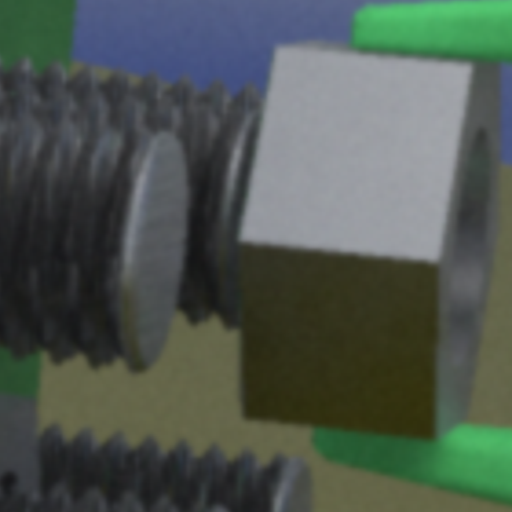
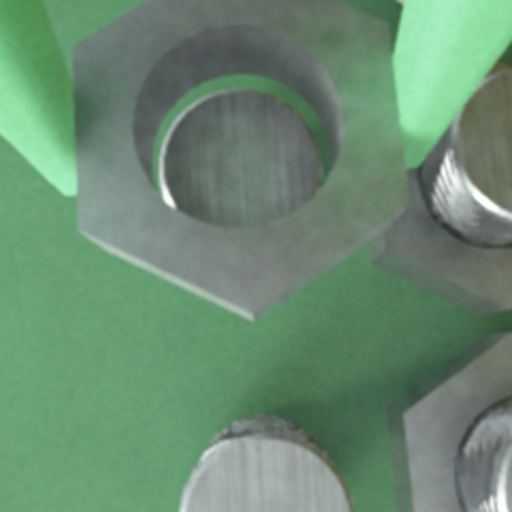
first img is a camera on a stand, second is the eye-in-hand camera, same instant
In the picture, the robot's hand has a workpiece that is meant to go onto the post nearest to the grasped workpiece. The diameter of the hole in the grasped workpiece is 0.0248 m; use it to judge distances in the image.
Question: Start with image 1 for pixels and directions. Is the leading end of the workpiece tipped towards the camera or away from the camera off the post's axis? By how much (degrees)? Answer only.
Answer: Away, 0.1°

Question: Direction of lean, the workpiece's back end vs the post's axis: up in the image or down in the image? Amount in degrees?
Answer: Up, 0.7°
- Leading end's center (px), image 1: (276, 226)
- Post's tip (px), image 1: (254, 221)
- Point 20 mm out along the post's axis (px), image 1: (444, 242)
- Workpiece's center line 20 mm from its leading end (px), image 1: (466, 245)
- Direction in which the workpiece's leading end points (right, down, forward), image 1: [-0.96, -0.10, 0.25]
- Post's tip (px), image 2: (240, 165)
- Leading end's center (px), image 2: (241, 159)
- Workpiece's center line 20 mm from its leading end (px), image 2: (238, 124)
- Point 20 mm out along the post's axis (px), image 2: (238, 130)
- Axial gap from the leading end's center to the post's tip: 2.3 mm
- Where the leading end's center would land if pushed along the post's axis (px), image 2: (241, 163)
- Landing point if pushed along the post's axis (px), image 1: (254, 223)

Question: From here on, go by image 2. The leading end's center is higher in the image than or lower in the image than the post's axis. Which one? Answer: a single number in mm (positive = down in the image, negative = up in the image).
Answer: -0.3

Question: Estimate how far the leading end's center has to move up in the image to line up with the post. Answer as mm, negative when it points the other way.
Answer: -0.3
